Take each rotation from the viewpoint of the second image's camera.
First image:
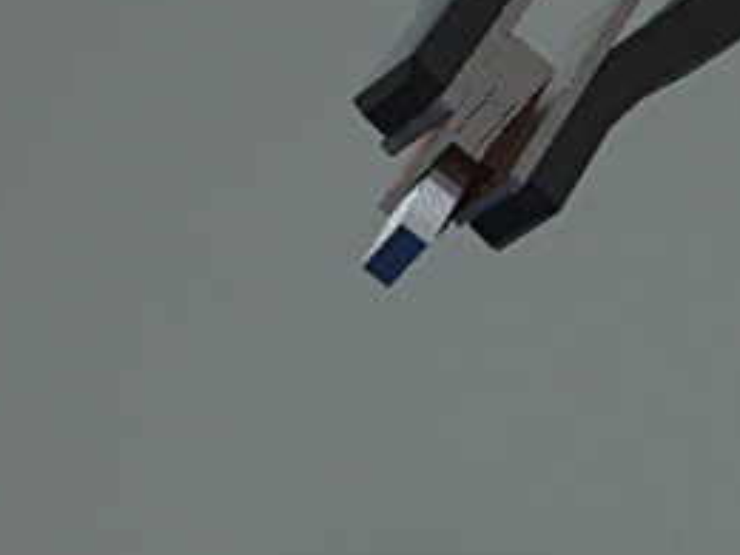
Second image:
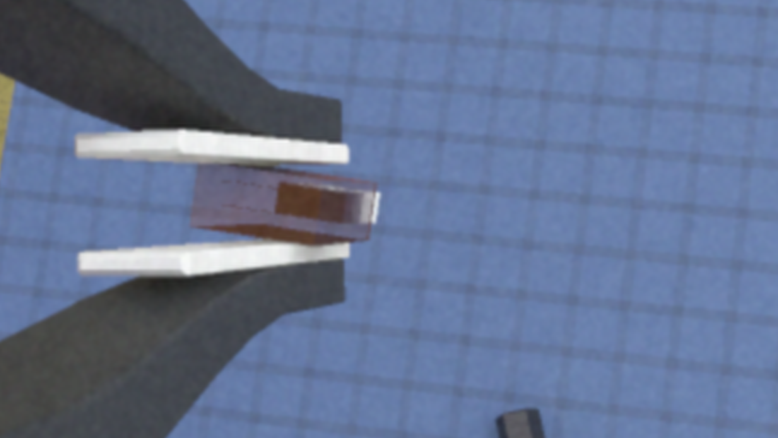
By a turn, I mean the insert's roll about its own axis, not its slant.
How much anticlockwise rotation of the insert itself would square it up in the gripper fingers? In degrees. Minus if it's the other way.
9
